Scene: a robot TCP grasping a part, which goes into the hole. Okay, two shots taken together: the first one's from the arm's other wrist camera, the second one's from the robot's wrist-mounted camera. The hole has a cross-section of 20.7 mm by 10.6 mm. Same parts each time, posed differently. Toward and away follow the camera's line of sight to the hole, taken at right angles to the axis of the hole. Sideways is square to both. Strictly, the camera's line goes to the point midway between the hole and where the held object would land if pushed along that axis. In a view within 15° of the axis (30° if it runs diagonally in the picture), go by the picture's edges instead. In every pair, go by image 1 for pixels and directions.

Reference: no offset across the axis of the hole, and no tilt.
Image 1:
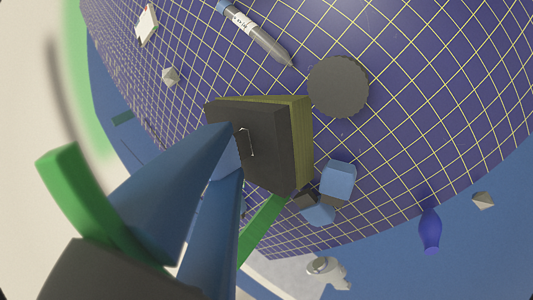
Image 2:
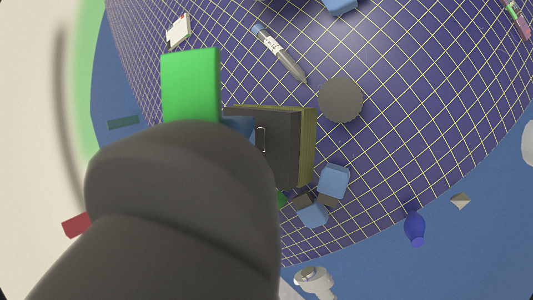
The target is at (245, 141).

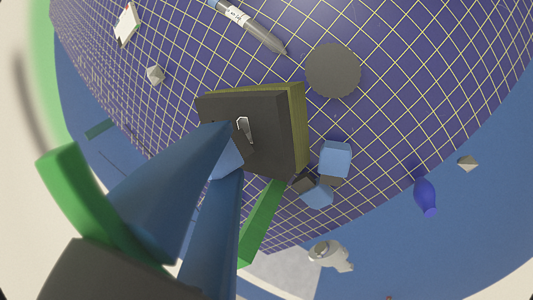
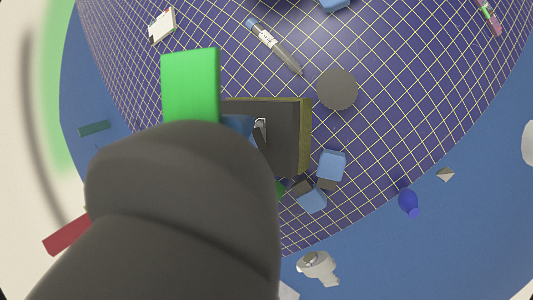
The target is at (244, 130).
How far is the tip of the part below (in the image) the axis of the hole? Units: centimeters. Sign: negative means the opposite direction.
0.77
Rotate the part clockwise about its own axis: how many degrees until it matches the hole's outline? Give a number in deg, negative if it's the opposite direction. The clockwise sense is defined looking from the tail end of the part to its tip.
29
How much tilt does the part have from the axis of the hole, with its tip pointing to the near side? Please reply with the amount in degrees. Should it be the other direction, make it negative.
7
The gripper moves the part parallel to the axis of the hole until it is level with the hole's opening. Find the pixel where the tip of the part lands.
(248, 138)

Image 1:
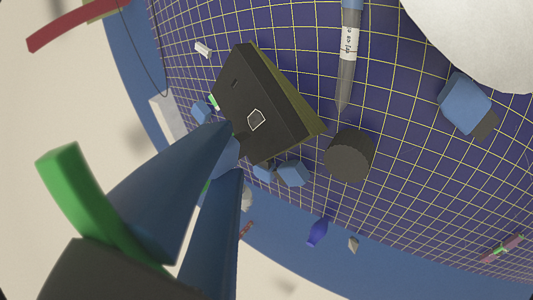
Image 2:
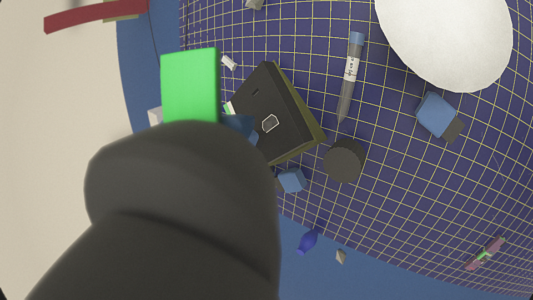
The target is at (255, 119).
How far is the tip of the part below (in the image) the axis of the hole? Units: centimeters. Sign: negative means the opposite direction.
1.25
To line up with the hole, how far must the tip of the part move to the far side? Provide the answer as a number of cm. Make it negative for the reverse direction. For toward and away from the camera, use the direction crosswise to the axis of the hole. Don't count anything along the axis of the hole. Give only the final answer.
-0.26
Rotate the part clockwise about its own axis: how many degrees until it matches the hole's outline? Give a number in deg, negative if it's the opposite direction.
27
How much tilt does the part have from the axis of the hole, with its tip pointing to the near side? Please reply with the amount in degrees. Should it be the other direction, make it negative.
-3
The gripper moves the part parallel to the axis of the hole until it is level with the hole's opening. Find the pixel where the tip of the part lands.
(259, 134)

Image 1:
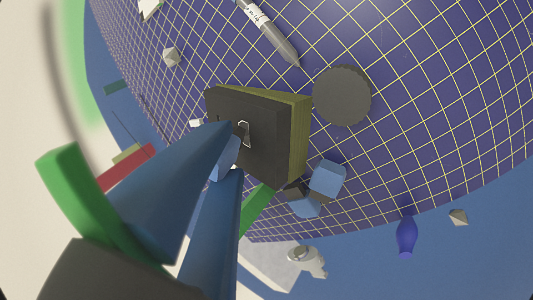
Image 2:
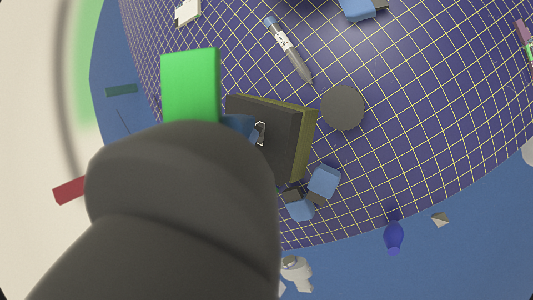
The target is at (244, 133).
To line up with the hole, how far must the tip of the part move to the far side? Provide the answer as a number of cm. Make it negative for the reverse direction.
-0.22
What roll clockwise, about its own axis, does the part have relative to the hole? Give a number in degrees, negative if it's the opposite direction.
21
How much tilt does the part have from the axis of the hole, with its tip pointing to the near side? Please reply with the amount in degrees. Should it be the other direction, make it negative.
-13
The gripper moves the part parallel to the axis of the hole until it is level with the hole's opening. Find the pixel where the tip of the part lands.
(242, 133)

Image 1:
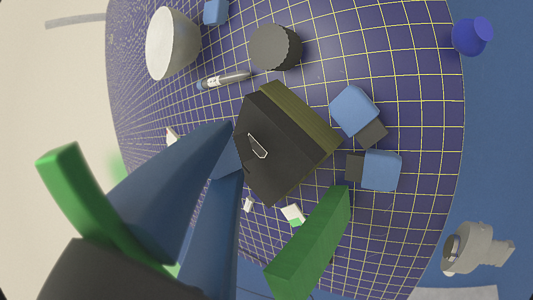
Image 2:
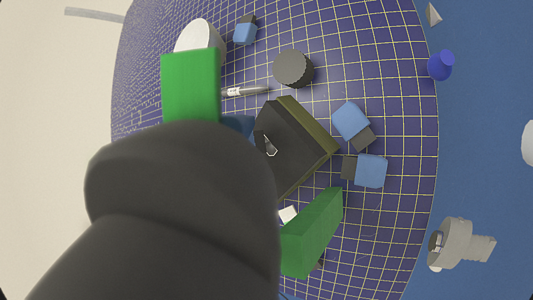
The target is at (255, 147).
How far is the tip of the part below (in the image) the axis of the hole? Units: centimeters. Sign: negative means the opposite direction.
-0.47
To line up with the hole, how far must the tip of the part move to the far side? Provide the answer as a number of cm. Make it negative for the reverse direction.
0.26
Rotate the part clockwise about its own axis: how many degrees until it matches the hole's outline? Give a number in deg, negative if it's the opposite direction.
-34
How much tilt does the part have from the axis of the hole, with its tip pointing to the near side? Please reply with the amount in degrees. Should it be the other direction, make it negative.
3
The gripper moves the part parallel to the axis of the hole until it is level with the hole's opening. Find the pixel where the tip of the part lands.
(254, 140)
